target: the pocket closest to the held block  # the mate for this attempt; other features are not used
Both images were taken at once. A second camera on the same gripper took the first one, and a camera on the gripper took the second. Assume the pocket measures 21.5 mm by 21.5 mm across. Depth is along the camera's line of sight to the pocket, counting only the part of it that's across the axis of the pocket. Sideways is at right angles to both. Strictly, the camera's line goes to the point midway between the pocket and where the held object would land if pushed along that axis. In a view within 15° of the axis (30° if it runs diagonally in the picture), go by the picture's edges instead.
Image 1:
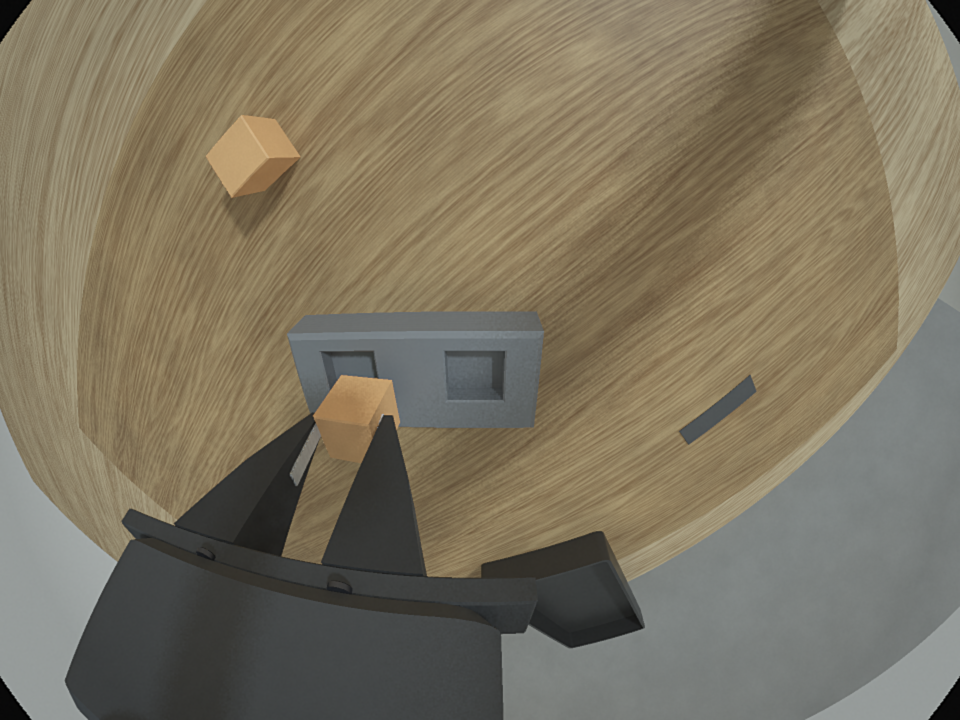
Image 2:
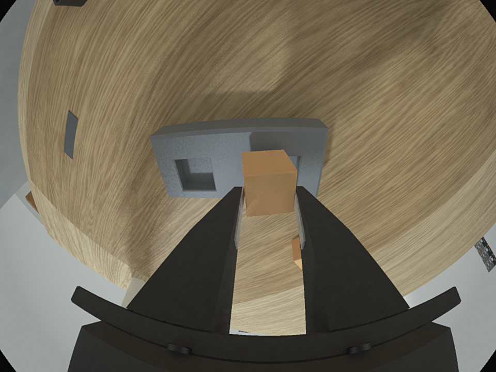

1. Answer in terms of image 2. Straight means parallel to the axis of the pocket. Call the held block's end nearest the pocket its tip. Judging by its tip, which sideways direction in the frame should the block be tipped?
Right
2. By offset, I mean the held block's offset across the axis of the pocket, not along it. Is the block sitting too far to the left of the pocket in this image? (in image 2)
Yes
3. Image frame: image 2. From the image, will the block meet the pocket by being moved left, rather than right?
No
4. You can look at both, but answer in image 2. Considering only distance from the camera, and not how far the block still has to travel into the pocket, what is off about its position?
It is too close to the camera
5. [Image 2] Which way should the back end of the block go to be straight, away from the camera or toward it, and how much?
Away from the camera, 3 degrees.
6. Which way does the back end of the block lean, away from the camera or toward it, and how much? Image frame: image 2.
Toward the camera, 3 degrees.
